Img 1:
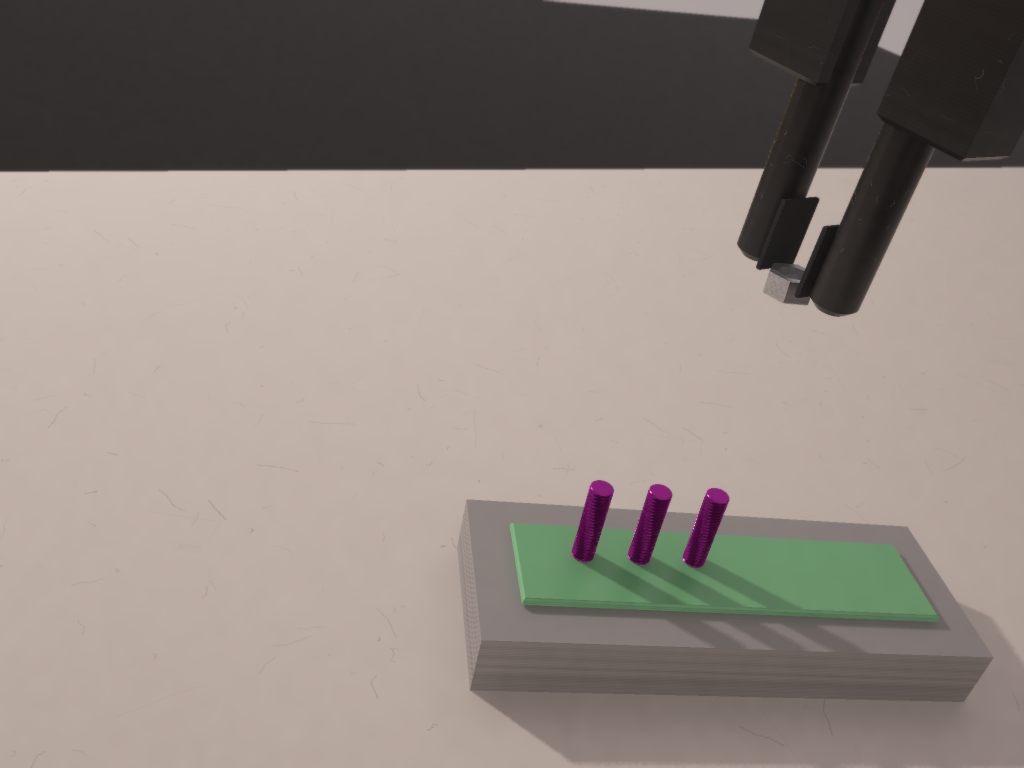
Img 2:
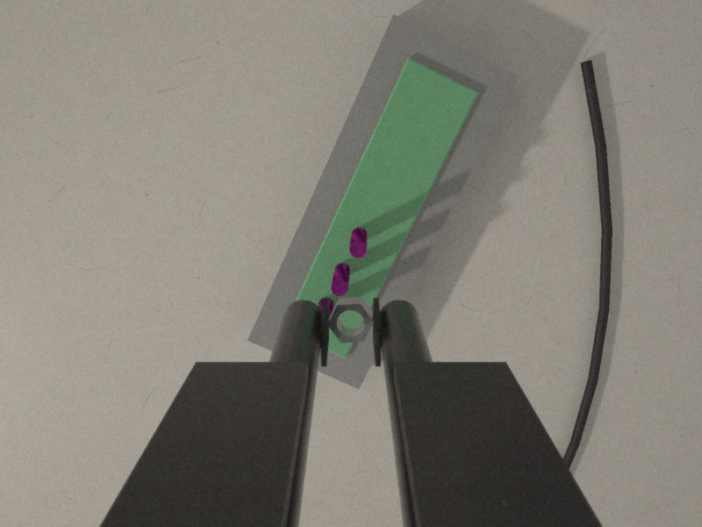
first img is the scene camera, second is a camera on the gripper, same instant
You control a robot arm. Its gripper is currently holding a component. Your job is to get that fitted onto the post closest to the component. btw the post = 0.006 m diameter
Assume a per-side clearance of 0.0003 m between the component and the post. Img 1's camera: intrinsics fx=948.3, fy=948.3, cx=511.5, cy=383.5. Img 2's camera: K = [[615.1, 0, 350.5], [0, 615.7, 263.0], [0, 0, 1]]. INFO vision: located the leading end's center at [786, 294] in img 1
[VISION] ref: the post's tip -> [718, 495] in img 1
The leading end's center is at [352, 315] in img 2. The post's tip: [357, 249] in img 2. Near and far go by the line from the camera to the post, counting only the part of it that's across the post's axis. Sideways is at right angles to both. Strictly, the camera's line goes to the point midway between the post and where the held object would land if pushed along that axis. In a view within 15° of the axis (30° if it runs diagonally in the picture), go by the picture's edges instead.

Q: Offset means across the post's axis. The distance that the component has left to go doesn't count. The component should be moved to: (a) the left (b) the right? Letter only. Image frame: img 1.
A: b
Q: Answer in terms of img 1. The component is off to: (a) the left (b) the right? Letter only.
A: a
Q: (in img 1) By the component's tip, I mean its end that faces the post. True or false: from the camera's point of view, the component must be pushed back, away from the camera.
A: True
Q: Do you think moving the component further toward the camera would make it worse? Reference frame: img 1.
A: Yes
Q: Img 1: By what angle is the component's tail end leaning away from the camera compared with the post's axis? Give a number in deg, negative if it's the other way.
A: 1
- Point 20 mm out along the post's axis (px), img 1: [743, 430]
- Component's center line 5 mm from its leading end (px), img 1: [793, 273]
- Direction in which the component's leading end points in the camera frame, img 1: [-0.14, 0.85, 0.51]
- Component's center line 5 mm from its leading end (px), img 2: [350, 323]
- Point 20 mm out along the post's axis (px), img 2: [356, 266]
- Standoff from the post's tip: 56.5 mm
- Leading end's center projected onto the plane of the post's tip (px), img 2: [357, 256]
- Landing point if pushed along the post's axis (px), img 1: [710, 496]
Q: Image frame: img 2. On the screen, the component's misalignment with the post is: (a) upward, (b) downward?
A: (b) downward
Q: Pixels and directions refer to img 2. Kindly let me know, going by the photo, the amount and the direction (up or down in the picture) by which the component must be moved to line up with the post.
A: Up, 2.4 mm
